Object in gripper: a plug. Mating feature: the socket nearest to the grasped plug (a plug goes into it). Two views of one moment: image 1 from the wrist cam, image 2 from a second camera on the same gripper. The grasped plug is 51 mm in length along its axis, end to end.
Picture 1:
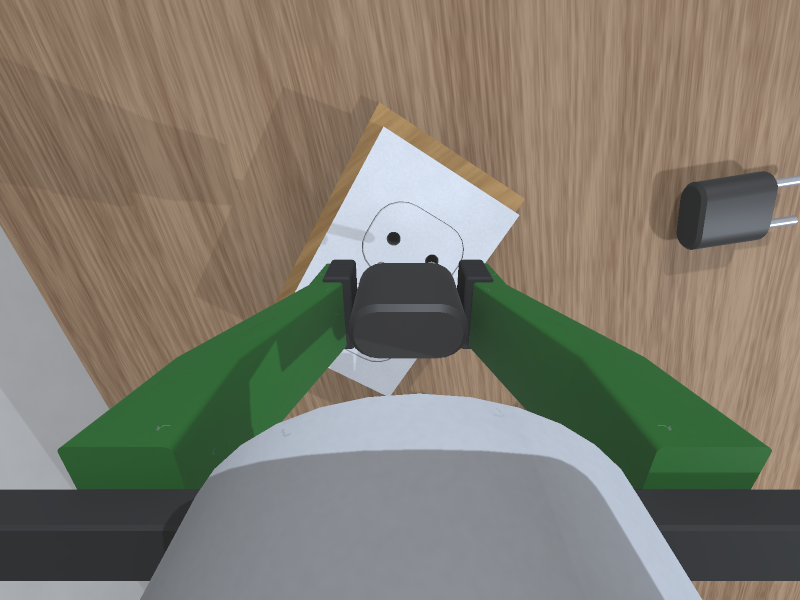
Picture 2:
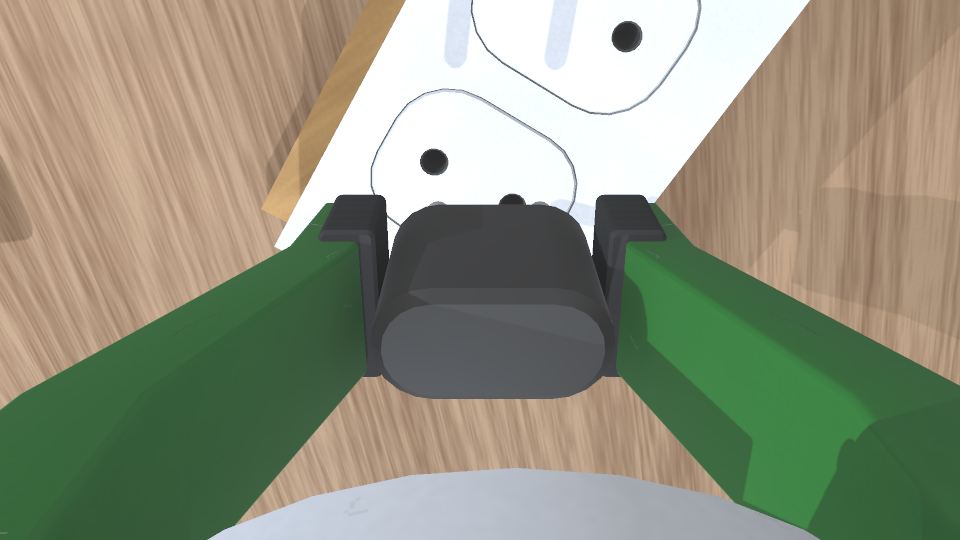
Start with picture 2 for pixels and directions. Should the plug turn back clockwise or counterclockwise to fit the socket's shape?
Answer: clockwise
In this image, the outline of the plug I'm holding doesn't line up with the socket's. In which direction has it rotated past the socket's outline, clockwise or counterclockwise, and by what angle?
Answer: Counterclockwise, 31.1°.
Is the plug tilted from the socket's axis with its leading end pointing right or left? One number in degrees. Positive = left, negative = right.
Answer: 0.6
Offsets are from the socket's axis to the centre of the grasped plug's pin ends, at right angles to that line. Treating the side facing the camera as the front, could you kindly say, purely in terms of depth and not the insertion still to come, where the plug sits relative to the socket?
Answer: In front of it
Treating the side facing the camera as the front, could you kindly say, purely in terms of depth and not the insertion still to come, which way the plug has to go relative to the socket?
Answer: Toward the back
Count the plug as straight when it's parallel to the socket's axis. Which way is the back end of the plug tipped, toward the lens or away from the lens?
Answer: Toward the lens
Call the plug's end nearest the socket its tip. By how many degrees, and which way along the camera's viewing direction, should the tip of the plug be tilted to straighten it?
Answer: 2.5° toward the camera
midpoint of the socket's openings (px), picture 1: (412, 250)
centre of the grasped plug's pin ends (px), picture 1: (406, 266)
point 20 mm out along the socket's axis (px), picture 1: (414, 264)
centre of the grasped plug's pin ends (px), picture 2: (488, 211)
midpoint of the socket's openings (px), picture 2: (473, 184)
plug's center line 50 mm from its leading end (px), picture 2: (492, 348)
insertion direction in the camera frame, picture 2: [0.01, -0.47, 0.88]
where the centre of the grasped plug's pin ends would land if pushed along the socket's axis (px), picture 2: (489, 177)
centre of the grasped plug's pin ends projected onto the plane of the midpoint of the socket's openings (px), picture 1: (405, 253)
